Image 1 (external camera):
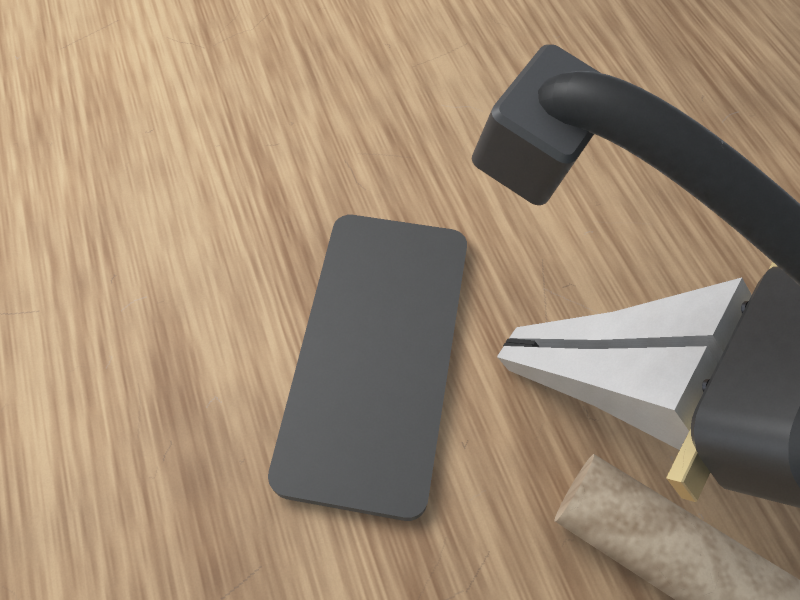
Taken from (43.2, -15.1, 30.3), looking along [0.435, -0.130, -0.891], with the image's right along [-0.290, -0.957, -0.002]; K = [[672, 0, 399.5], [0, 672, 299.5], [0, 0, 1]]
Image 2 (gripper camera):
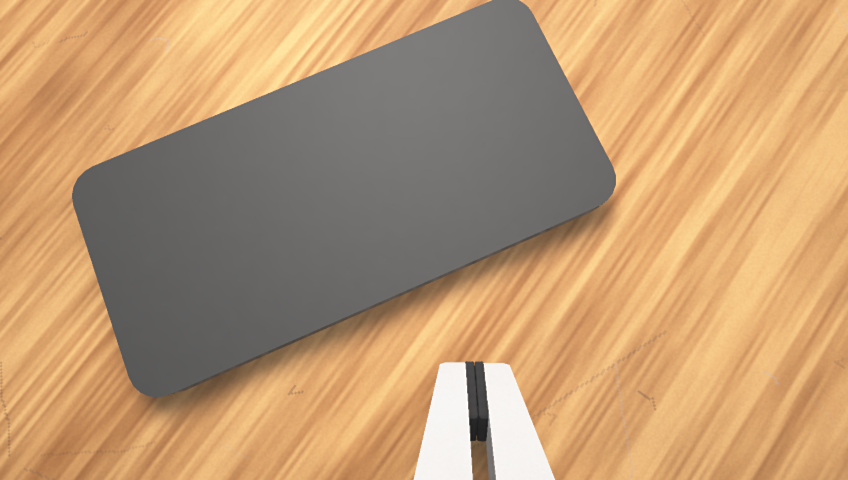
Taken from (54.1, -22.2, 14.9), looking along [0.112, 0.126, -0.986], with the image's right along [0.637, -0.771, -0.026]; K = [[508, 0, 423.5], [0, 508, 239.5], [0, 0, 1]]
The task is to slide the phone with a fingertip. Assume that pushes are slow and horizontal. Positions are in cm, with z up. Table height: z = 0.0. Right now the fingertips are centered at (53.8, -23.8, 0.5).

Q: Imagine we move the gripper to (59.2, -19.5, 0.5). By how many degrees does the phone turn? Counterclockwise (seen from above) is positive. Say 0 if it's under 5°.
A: 28

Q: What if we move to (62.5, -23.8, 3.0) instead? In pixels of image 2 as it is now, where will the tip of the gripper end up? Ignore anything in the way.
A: (704, 99)

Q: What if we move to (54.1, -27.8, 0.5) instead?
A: (598, 463)
